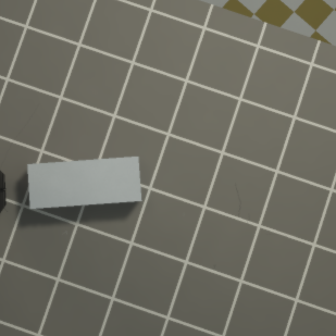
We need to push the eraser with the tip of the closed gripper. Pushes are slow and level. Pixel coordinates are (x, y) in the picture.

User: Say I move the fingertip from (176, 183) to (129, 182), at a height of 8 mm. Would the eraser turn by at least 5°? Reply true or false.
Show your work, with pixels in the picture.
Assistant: In the picture, it goes mostly left.
The center of mass is at (85, 182).
The push's line passes through the center of mass.
Pushing left, through the center of mass, slides it with almost no turn.
Answer: false
